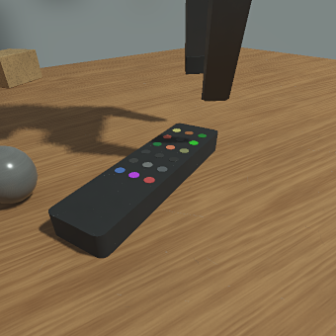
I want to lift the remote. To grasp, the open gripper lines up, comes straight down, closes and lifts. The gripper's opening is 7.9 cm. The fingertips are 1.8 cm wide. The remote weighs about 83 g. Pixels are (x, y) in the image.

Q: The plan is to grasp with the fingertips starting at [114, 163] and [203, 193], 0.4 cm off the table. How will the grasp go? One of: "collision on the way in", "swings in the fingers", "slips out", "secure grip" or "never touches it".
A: secure grip
